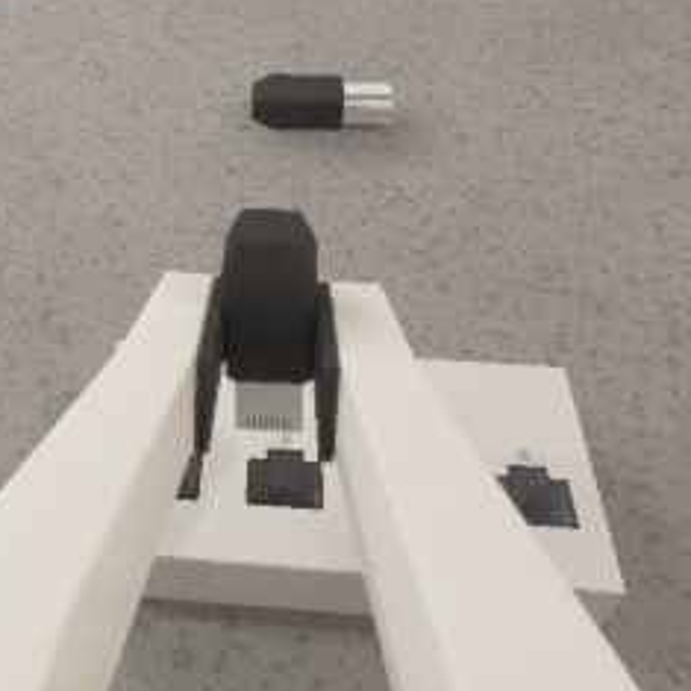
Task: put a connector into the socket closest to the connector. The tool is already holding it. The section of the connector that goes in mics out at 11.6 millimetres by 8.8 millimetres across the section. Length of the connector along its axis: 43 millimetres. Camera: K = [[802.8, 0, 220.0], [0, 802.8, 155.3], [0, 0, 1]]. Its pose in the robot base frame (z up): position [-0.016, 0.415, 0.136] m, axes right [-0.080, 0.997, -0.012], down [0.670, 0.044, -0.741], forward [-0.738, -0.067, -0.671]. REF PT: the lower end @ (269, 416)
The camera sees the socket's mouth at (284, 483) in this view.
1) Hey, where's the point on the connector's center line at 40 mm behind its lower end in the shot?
(269, 240)

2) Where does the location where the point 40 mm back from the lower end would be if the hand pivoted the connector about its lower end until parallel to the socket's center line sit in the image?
(277, 272)

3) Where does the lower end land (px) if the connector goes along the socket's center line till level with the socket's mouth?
(267, 450)

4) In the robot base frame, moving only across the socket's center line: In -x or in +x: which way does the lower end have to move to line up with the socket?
+x

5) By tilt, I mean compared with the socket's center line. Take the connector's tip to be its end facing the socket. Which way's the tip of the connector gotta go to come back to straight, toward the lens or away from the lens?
Away

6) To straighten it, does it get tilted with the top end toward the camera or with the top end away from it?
Top toward

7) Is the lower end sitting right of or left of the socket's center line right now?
left

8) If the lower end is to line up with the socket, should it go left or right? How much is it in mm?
right, 3.6 mm

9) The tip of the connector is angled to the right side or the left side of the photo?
It is angled to the right side.

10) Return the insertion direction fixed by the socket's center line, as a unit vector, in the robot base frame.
[0.00, 0.00, -1.00]

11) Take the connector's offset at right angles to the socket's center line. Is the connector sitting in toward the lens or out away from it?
out

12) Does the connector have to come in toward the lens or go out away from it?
in

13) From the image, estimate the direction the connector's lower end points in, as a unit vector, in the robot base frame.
[0.16, 0.03, -0.99]
